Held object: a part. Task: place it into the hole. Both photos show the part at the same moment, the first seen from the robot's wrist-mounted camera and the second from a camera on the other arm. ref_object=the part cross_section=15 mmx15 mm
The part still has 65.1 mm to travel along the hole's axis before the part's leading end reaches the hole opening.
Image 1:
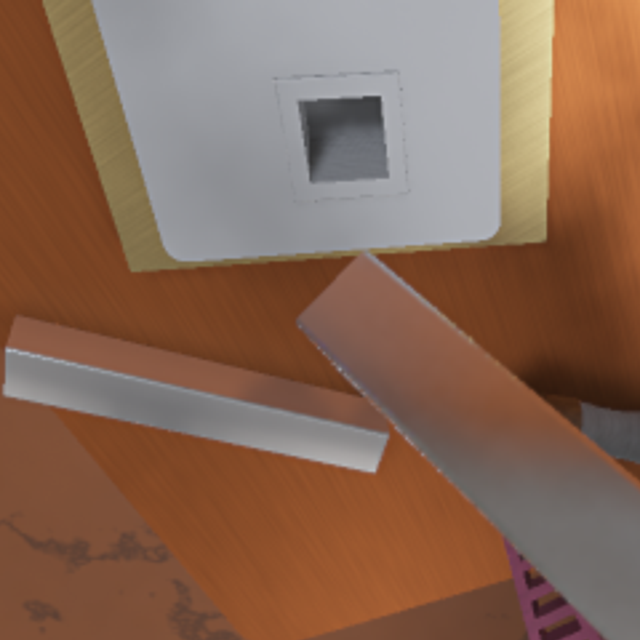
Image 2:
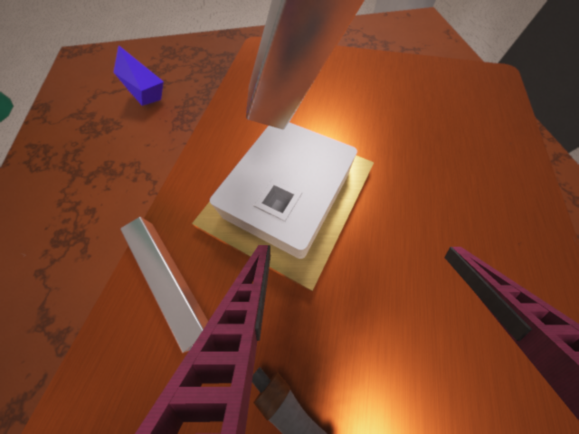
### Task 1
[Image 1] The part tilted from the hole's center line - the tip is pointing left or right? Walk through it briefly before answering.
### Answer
Tip at x=357, y=317
50 mm back along its center line: x=552, y=499
If it were straight, that would be at x=374, y=554
The difference has a component of 182.1 px right
At about 8.14 px/mm, that's 182.1 / 8.14 = 22.4 mm
Its tail end leans asin(22.4 / 50) = 27° that way, so its tip points left
Answer: left

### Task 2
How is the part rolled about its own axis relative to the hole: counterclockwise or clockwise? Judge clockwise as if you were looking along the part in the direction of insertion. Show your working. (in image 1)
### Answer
Across its tip, its midline runs from x=322, y=352 to x=392, y=282
Matched to the hole, that would run from x=313, y=333 to x=399, y=301
So it's rolled about 29° counterclockwise
Answer: counterclockwise

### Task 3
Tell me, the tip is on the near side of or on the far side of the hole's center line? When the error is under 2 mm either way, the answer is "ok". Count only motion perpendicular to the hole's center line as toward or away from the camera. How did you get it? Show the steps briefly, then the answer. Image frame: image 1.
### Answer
Image 1: tip at x=357, y=317, hole at x=344, y=140
Image 2: tip at x=267, y=107, hole at x=278, y=198
Let g be the gap along the axis, d the offset away from image 1's camera, and s the offset to the right in image 1
s ≈ -0.1 mm
In image 1 it looks 23.9 mm out along the axis: 0.41 g + 0.91 d = 23.9
In image 2 it looks 34.4 mm out along the axis: 0.5 g - 0.65 d - 0.58 s = 34.4
Solving: g = 64.8 mm, d = -3.0 mm
Answer: near side

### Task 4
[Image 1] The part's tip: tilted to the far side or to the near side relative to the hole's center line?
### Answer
far side

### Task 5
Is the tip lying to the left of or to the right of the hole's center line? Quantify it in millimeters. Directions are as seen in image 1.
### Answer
left, 0.1 mm
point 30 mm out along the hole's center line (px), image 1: x=350, y=218
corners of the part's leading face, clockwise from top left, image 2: x=248, y=84, x=286, y=97, x=285, y=130, x=245, y=119
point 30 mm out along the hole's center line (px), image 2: x=273, y=170
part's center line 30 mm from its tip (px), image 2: x=300, y=28
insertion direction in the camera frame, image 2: [0.01, 0.42, 0.91]
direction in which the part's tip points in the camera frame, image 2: [-0.40, 0.20, 0.90]
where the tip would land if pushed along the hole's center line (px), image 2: x=280, y=195
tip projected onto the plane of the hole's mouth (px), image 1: x=343, y=125
